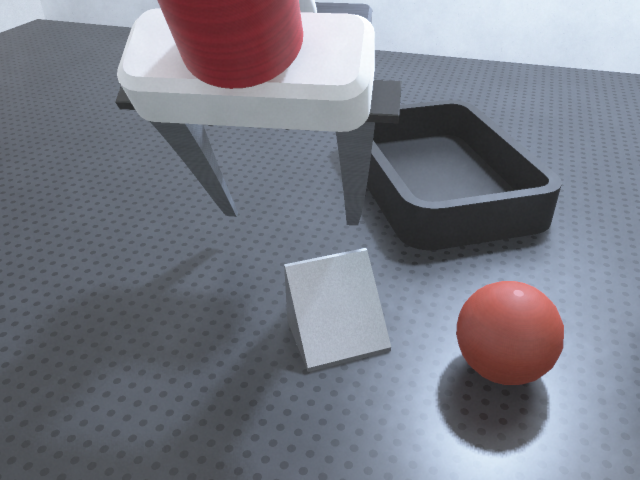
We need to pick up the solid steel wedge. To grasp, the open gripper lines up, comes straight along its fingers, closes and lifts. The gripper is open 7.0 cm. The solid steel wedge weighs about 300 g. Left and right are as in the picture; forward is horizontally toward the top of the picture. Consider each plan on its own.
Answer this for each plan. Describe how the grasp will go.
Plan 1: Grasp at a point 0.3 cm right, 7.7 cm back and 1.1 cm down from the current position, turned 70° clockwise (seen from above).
It slips out as the fingers close.
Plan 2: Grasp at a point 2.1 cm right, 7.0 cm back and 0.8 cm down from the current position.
It's held firmly, and lifts cleanly.
